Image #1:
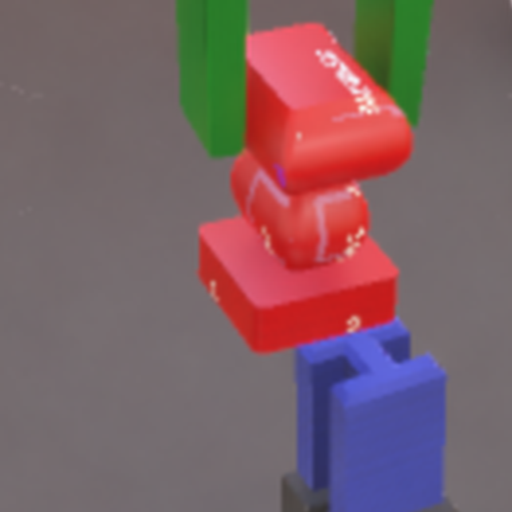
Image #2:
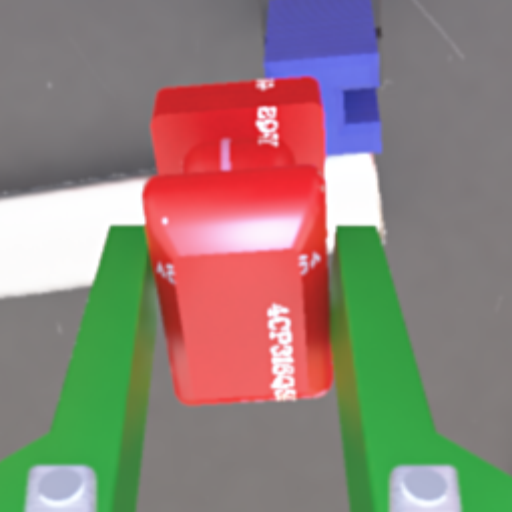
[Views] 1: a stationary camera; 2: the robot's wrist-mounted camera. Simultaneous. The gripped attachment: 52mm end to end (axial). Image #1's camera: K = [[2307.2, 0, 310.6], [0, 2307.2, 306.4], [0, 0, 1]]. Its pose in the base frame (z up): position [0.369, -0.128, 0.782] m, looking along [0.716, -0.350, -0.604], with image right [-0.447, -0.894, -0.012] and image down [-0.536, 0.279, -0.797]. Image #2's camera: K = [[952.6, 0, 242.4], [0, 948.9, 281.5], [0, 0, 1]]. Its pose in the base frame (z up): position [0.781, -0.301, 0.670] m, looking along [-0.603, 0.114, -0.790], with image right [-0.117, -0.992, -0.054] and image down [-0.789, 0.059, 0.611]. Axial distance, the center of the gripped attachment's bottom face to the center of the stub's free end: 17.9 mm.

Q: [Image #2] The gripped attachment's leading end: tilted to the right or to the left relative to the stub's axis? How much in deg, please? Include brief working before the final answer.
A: Leading end at [243, 153]
50 mm back along its center line: [243, 320]
If it were straight, that would be at [225, 323]
The difference has a component of 18.3 px to the right
At about 6.77 px/mm, that's 18.3 / 6.77 = 2.7 mm
Its tail end leans asin(2.7 / 50) = 3° that way, so its leading end points to the left
Final answer: 3° left

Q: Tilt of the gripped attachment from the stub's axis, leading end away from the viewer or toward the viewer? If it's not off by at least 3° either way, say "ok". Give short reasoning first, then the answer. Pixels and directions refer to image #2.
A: Leading end at [243, 153]
50 mm back along its center line: [243, 320]
If it were straight, that would be at [225, 323]
The difference has a component of 3.1 px toward the viewer
At about 5.16 px/mm, that's 3.1 / 5.16 = 0.6 mm
Its tail end leans asin(0.6 / 50) = 1° that way, so its leading end points away from the viewer
Final answer: ok

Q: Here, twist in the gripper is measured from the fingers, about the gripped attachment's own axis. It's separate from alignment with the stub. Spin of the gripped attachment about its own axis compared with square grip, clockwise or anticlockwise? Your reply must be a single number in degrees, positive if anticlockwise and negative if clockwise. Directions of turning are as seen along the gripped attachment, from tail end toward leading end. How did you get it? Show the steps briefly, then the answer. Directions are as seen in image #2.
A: Across its leading end, its midline runs from [165, 159] to [322, 147]
Square in the fingers, that would run from [164, 153] to [322, 153]
So it's rolled about 5° anticlockwise
Final answer: 5

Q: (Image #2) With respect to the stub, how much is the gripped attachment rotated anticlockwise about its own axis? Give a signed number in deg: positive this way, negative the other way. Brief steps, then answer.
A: Across its leading end, its midline runs from [165, 159] to [322, 147]
Matched to the stub, that would run from [165, 161] to [322, 145]
So it's rolled about 2° clockwise
Final answer: -2
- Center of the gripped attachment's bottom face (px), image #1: [295, 297]
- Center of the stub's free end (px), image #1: [370, 353]
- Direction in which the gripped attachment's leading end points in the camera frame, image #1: [-0.03, 0.81, 0.58]
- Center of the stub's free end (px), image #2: [324, 112]
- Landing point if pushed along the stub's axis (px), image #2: [248, 109]
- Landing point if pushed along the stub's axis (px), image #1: [296, 369]

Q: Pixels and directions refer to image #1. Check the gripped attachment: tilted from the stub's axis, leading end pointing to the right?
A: No
